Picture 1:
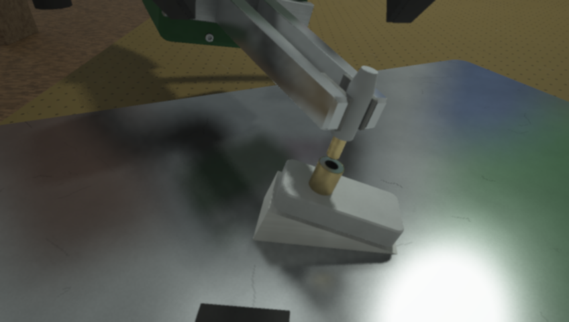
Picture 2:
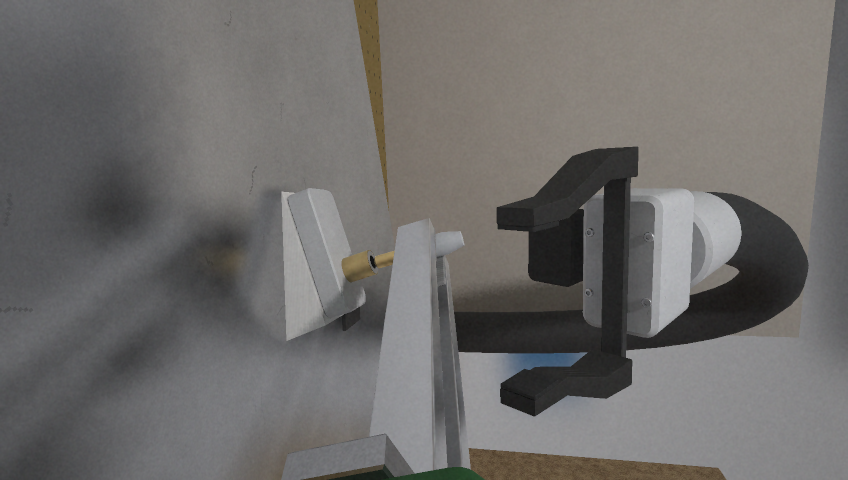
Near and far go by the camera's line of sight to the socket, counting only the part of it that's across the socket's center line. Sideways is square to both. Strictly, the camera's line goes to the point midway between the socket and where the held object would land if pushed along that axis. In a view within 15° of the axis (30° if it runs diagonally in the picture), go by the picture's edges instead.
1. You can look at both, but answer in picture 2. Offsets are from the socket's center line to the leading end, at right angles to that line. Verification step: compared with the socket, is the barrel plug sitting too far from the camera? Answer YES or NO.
NO

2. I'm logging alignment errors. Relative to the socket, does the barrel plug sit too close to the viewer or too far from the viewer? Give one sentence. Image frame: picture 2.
It sits too close to the viewer.

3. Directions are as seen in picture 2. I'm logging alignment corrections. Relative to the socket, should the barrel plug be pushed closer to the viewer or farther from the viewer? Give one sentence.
It should be pushed farther from the viewer.

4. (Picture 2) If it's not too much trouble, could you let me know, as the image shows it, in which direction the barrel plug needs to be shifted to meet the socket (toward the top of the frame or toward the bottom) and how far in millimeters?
Toward the top of the frame, 0.7 mm

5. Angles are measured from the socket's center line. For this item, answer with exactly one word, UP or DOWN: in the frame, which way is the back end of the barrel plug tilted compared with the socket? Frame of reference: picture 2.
DOWN

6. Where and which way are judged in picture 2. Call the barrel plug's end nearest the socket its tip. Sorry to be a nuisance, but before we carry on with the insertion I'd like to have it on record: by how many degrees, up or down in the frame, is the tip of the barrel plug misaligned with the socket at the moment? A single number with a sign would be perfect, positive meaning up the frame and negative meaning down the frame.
+2°
